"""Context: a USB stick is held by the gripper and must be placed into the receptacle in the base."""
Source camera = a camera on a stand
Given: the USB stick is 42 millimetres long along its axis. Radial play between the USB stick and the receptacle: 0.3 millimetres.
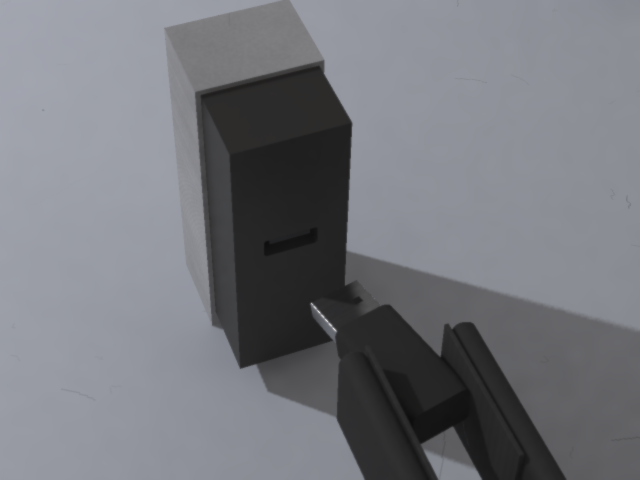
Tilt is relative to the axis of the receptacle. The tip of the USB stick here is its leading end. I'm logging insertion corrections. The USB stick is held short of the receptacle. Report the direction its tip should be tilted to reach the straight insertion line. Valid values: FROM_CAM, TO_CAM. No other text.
TO_CAM
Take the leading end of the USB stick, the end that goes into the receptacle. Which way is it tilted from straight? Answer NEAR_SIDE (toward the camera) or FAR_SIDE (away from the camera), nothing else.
FAR_SIDE
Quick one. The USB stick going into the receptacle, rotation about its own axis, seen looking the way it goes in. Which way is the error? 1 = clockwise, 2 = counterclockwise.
2
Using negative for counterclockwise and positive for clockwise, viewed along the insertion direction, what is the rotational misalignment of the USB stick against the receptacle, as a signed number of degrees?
-4°
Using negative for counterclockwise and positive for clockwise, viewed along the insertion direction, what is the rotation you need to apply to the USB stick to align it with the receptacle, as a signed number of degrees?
+4°
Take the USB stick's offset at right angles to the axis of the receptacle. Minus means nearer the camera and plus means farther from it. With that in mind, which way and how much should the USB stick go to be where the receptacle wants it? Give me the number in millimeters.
-6 mm
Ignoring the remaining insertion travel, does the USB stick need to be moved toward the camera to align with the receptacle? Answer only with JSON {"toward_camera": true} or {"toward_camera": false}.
{"toward_camera": true}
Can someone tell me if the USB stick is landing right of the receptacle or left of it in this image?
It's landing right of it.
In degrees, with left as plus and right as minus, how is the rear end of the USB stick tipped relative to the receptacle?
-12°
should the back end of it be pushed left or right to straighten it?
left
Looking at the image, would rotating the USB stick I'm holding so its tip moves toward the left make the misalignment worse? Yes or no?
Yes
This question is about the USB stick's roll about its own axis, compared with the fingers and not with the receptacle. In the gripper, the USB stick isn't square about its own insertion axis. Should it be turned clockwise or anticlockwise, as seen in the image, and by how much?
clockwise, 7°
